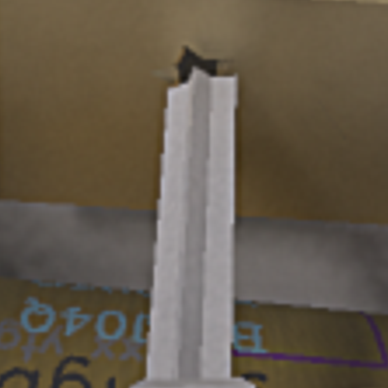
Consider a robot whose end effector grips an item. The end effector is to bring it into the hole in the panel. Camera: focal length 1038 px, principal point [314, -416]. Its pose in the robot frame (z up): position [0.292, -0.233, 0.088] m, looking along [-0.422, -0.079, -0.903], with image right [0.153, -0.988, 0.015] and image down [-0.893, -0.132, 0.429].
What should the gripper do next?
Swing the item's rear end 3° left and 2° towards the camera, pivoting on its leading end. Roll it 3° clockwise, as seen from its rear end. Move the item 0.0012 m left. Then guide it straight in.

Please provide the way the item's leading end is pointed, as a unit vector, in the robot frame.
[0.04, 0.05, -1.00]

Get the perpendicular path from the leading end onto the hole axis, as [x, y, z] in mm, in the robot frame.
[0.2, 1.2, 0.0]

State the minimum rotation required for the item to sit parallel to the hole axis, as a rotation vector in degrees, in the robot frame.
[-3, 2, 0]

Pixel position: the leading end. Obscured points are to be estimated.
[205, 90]

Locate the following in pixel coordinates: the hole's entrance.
[194, 76]

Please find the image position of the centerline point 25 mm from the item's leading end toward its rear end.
[193, 351]

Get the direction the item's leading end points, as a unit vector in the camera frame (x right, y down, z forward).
[-0.05, -0.47, 0.88]

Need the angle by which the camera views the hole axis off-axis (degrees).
51°

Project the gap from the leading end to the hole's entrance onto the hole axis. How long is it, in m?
0.0014 m

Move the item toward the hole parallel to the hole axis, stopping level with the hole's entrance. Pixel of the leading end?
[206, 78]
